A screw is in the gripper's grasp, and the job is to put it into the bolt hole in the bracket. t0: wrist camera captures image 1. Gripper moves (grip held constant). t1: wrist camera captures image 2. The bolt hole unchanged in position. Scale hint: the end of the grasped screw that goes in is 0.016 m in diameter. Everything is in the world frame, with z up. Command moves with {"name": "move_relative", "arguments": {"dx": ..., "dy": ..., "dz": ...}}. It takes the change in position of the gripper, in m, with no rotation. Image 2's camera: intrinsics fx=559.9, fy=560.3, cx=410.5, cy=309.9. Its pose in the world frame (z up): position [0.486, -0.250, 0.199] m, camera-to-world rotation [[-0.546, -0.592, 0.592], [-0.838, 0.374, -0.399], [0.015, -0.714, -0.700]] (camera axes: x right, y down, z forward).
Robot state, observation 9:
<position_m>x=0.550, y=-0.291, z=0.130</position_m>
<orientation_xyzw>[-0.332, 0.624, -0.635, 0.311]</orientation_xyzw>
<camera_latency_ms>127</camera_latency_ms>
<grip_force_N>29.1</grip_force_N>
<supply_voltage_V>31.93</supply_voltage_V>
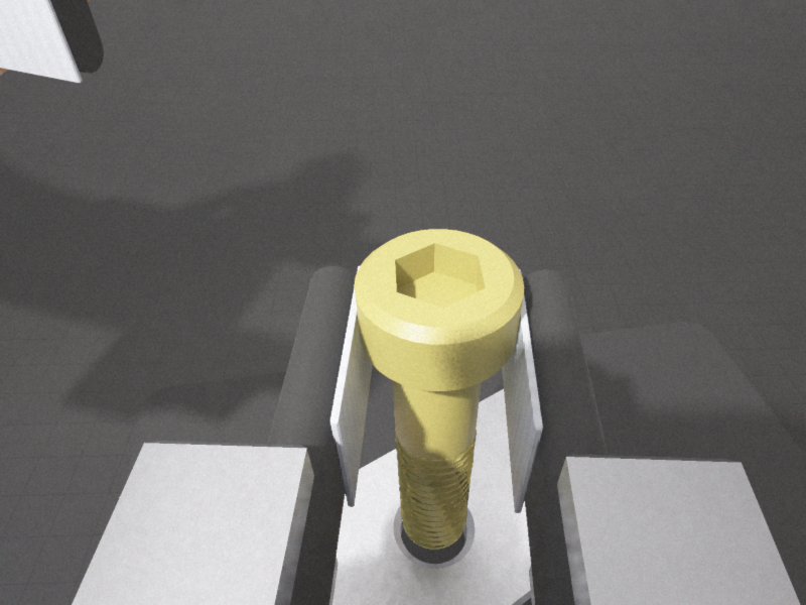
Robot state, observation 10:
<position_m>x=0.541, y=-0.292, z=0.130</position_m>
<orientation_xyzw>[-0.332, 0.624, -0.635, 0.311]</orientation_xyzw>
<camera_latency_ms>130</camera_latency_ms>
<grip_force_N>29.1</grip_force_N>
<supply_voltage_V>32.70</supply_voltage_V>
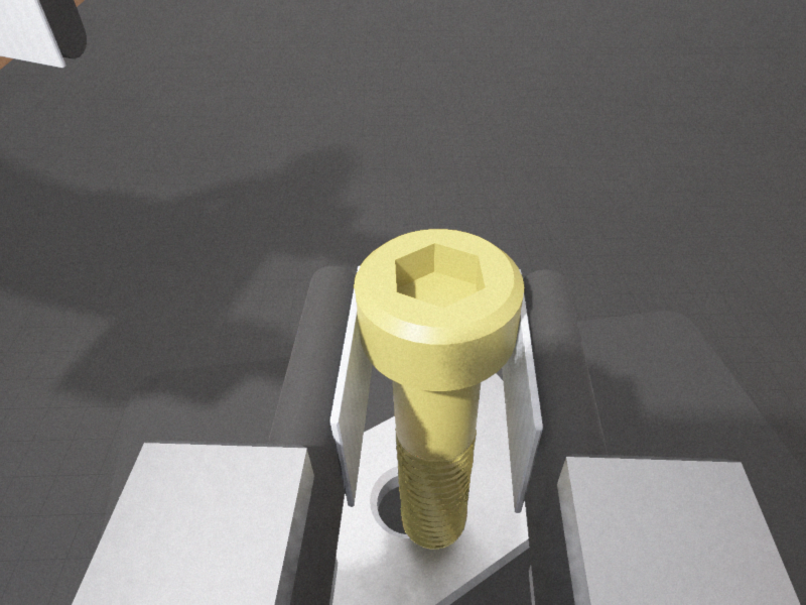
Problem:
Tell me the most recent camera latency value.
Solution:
130 ms
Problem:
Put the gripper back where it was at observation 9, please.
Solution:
{"name": "move_relative", "arguments": {"dx": 0.009, "dy": 0.001, "dz": 0.000}}
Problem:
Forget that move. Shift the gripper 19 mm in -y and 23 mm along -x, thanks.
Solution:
{"name": "move_relative", "arguments": {"dx": -0.023, "dy": -0.019, "dz": 0.000}}
